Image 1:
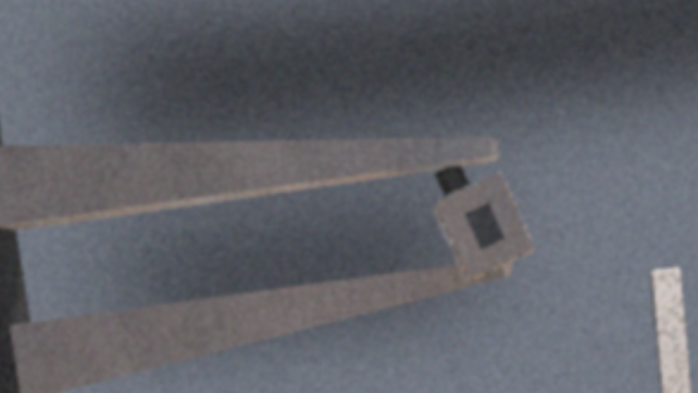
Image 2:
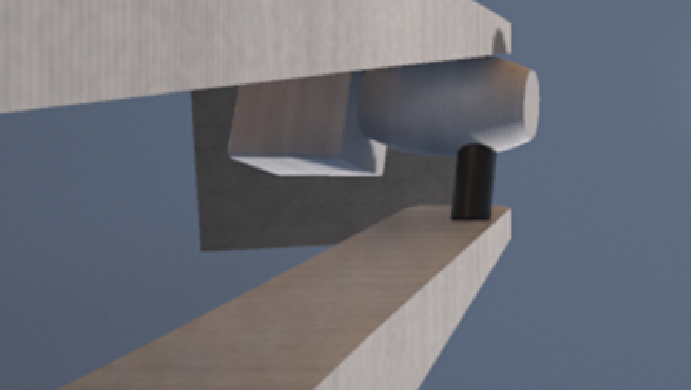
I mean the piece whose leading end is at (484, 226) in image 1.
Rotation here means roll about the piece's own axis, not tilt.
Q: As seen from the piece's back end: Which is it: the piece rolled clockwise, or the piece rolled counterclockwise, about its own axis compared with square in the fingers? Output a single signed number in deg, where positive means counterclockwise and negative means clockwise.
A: -17.7
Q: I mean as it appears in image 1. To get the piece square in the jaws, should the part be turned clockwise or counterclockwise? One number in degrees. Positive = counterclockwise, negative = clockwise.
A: -17.7
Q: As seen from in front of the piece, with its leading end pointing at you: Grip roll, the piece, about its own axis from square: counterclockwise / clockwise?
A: counterclockwise
